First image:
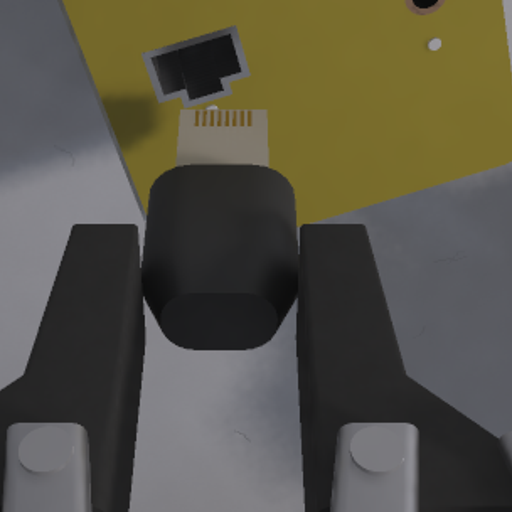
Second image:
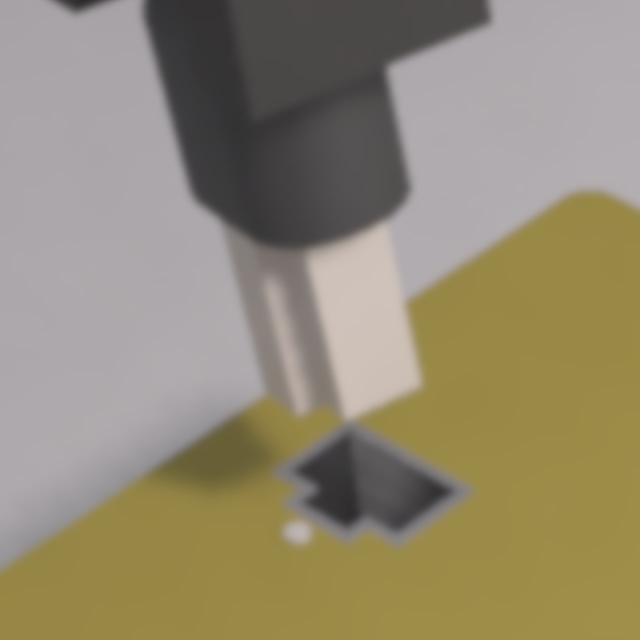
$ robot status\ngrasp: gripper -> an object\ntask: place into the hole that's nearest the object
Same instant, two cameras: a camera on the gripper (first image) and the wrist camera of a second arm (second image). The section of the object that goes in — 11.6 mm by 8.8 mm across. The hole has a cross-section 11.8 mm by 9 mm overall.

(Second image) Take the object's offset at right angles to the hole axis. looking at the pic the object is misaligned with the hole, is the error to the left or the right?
to the left
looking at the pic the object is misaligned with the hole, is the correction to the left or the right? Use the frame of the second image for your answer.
to the right
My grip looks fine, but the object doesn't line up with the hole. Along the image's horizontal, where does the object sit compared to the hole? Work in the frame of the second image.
To the left of it.
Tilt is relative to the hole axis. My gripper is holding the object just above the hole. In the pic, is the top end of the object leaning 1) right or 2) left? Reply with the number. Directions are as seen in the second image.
2
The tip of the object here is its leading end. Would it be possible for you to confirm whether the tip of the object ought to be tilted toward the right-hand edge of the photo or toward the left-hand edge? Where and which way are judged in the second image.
It ought to be tilted toward the left-hand edge.
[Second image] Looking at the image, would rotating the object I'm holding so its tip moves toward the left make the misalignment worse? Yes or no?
No
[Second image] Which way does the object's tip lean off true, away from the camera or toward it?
Toward
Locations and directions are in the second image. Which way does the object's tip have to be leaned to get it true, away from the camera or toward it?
Away
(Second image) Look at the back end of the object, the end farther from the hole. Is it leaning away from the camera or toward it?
Away
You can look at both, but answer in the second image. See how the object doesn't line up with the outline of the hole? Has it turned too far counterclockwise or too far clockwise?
clockwise
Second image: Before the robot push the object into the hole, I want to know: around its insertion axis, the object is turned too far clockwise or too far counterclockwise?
Too far clockwise
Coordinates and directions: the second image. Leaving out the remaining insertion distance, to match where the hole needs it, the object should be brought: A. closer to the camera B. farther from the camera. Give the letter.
B
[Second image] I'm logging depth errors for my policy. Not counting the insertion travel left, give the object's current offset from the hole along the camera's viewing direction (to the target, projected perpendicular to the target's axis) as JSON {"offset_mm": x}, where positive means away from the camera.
{"offset_mm": -2.9}
